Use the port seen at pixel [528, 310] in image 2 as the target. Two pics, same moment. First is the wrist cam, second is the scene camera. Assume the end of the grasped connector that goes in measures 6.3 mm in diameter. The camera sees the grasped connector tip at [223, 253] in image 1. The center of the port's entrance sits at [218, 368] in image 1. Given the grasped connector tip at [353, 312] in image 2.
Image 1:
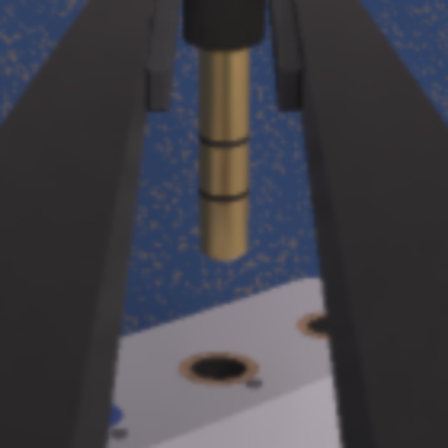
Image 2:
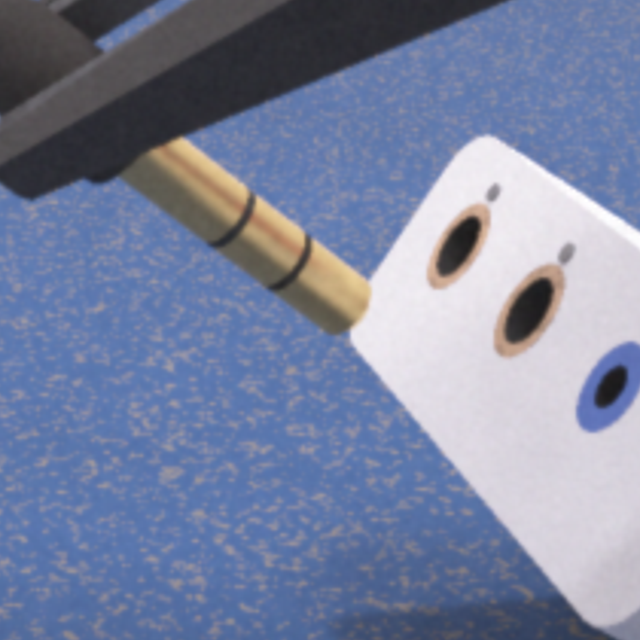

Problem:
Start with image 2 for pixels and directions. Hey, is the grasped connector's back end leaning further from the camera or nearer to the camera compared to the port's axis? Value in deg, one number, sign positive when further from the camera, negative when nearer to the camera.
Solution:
-7
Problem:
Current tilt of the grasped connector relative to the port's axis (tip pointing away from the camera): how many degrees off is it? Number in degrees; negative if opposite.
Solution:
7
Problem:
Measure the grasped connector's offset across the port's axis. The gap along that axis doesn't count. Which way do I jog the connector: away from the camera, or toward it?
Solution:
toward
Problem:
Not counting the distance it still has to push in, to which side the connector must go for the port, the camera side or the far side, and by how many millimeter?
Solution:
To the camera side, 10.5 mm.
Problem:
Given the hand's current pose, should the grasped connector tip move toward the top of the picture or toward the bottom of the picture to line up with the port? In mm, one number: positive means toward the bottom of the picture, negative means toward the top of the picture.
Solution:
-8.6
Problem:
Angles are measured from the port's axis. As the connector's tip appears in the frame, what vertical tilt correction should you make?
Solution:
Tip tilted up
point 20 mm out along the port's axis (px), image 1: [219, 216]
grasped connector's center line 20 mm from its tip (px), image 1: [223, 112]
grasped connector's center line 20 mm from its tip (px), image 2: [203, 198]
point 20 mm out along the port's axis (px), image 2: [359, 205]
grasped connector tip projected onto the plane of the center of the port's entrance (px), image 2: [437, 362]
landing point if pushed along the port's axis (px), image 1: [223, 325]
